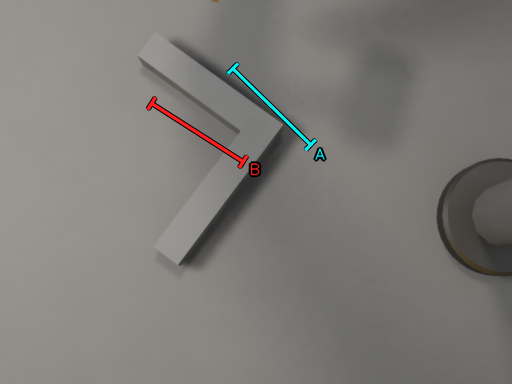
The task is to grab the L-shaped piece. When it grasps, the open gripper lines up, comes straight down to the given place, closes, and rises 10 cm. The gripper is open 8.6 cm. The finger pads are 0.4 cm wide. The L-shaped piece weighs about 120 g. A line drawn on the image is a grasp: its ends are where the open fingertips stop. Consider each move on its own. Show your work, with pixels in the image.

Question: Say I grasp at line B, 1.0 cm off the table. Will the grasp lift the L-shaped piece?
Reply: Open fingertips: [151, 103] and [243, 161]
Way in: a finger hits the L-shaped piece at [249, 160].
Answer: No

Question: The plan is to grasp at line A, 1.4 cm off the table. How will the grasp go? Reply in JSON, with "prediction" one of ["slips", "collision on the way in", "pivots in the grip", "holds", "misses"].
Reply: Open fingertips: [232, 68] and [310, 144]
Way in: clear.
Between the pads: nothing. They close 0.4 cm to the side of it.
Answer: {"prediction": "misses"}
